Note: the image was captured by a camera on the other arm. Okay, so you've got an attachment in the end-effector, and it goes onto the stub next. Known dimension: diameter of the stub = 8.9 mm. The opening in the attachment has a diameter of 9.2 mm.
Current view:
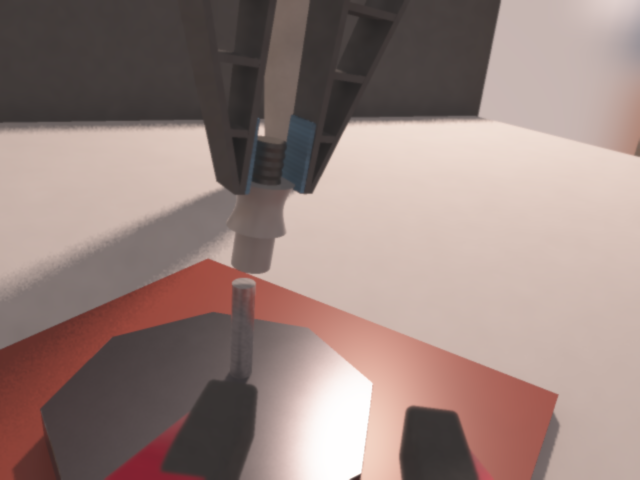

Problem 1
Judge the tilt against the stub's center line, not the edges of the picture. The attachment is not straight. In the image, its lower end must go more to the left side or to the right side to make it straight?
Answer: right

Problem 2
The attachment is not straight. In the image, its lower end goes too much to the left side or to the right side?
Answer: left

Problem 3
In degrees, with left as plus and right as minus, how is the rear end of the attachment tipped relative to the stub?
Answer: -6°

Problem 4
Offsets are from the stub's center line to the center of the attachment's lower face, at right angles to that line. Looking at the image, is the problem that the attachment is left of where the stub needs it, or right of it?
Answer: It's right of it.
